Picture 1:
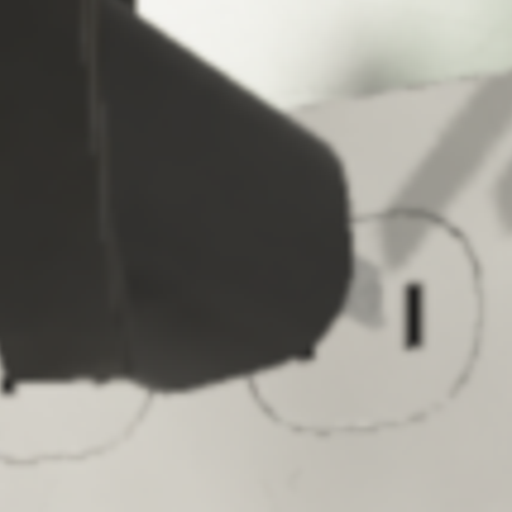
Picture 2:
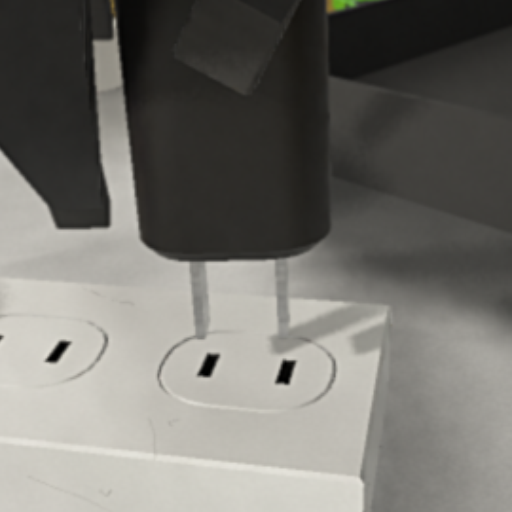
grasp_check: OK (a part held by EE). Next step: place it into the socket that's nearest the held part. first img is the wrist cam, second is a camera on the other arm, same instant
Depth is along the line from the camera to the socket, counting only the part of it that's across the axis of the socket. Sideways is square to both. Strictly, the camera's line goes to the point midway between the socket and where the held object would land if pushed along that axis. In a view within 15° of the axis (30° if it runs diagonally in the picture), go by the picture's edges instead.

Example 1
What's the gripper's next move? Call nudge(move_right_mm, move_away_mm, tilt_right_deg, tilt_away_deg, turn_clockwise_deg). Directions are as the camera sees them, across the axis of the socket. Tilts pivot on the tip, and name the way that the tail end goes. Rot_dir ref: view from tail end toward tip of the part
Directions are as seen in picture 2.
nudge(0.3, 1.0, 1, -5, 7)

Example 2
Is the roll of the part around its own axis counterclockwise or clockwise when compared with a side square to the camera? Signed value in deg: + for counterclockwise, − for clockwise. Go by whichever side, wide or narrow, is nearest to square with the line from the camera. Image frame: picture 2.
-7
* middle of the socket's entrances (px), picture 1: (359, 322)
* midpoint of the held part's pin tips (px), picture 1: (324, 315)
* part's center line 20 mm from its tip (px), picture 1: (212, 254)
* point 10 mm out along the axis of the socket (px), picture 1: (312, 300)
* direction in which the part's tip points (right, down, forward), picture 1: [0.50, 0.16, 0.85]
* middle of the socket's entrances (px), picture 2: (247, 368)
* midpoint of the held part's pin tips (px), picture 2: (243, 331)
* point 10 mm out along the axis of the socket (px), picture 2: (244, 314)
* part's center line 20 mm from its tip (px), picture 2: (235, 209)
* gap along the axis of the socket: 7.5 mm
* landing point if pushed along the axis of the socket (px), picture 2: (245, 371)
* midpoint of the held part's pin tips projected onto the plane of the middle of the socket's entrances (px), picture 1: (359, 331)

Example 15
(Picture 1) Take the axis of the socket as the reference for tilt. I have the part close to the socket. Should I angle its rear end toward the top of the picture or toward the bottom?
Bottom

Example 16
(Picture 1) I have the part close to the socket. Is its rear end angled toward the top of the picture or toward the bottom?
Top
